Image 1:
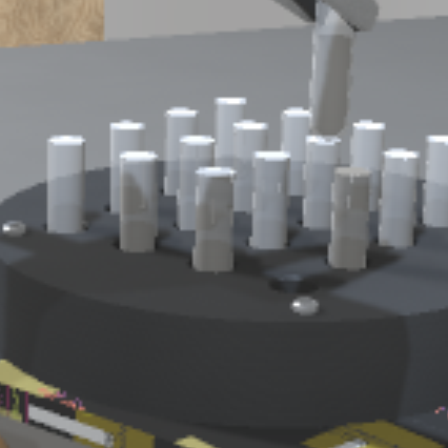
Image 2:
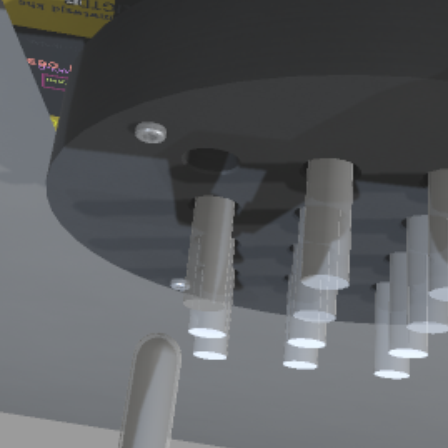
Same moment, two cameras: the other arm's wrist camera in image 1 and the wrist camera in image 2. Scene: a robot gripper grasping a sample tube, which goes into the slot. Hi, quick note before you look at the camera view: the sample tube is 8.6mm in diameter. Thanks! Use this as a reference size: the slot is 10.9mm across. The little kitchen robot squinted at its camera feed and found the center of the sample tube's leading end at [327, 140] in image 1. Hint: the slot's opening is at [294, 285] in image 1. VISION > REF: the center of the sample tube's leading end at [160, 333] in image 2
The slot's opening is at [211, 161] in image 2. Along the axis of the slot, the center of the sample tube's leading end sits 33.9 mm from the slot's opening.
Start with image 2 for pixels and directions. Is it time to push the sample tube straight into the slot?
Not yet. Move the sample tube 5.5 mm to the right and 2.6 mm toward the viewer. Then slide it straight in.
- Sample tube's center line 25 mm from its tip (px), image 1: [335, 27]
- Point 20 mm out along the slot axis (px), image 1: [298, 199]
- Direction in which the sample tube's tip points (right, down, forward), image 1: [-0.06, 0.96, 0.27]
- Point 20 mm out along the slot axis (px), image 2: [200, 259]
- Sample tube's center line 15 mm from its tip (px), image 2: [147, 419]
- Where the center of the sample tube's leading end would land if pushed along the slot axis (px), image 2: [183, 163]
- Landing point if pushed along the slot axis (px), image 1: [320, 288]
